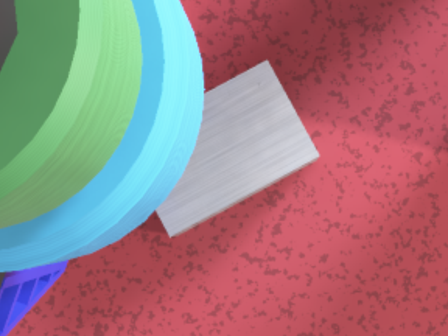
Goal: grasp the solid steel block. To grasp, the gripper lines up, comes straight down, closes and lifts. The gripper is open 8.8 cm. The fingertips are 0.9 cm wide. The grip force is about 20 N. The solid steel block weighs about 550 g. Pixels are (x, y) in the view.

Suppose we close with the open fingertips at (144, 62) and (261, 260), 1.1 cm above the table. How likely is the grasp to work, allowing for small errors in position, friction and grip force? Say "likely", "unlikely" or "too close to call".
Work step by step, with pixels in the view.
Way in: clear.
The fingers overlap it by 1.8 cm from their tips.
Width at the pads: 4.0 cm
Once gripped, the pads press on it head-on.
Weight: about 550 g
Center of mass: (221, 150), 0.8 cm horizontally from the middle of where it's gripped
The pads can hold that.
Answer: likely
